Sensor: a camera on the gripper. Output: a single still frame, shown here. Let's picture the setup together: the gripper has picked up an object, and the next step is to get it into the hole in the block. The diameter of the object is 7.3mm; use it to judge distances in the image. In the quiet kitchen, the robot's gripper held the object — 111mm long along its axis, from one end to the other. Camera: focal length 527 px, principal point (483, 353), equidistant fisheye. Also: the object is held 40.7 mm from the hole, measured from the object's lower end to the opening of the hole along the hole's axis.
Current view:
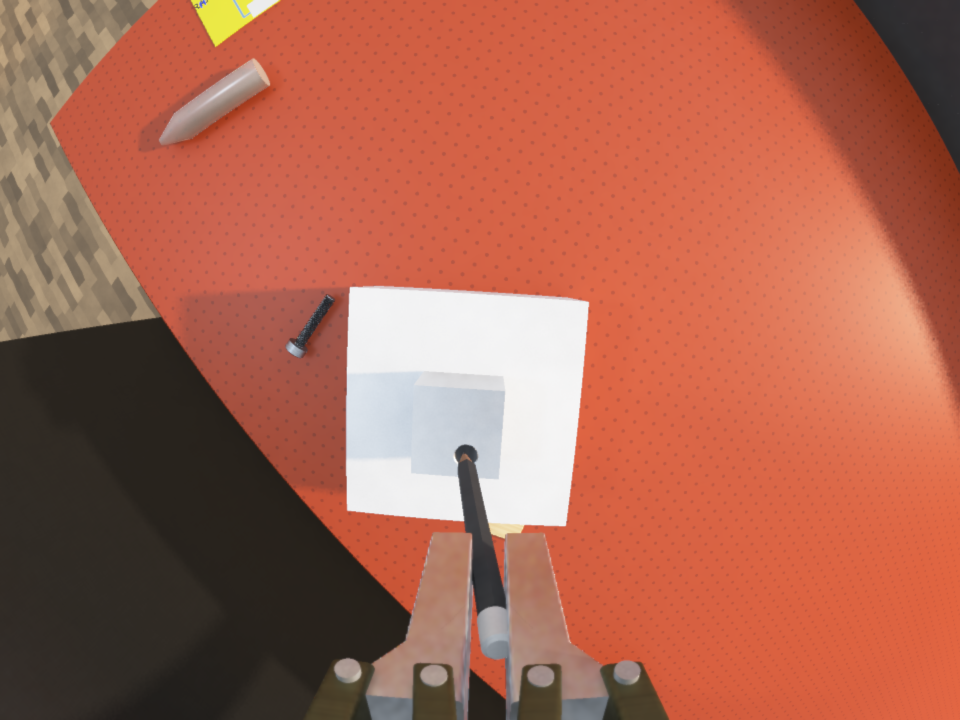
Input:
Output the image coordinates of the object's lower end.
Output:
(463, 453)

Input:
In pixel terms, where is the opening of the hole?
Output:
(465, 455)

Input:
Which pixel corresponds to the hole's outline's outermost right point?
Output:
(477, 457)

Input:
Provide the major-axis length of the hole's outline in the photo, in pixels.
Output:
23 px

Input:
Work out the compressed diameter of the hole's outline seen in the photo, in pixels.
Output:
21 px

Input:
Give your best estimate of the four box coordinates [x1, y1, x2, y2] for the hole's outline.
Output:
[454, 445, 477, 466]

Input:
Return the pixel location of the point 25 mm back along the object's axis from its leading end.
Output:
(468, 479)

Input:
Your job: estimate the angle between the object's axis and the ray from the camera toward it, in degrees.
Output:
22°

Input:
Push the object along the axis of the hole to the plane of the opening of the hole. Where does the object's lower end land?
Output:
(468, 425)

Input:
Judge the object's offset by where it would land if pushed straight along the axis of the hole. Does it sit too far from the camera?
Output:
No.

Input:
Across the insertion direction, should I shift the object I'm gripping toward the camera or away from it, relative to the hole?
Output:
I should shift it away from the camera.

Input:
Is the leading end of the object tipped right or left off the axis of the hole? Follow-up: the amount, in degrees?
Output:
left, 7°

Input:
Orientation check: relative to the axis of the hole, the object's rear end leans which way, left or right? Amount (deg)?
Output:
right, 7°

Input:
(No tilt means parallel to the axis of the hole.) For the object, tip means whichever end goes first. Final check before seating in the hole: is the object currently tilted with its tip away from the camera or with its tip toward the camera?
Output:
It is tilted with its tip 2° toward the camera.

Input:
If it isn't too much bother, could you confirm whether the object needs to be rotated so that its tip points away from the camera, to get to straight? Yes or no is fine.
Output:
Yes
